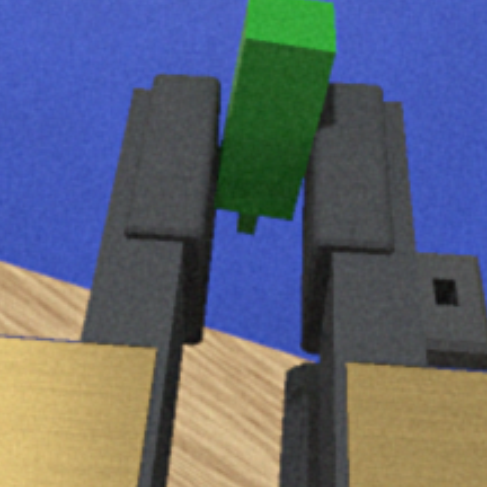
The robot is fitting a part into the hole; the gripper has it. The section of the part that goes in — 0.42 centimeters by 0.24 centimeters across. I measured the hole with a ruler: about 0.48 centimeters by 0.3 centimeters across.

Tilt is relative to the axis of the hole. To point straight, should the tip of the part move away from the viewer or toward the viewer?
away

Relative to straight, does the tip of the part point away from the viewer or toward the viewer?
toward

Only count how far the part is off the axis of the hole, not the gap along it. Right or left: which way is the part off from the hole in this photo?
It's off to the left.

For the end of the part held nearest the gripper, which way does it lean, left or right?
right
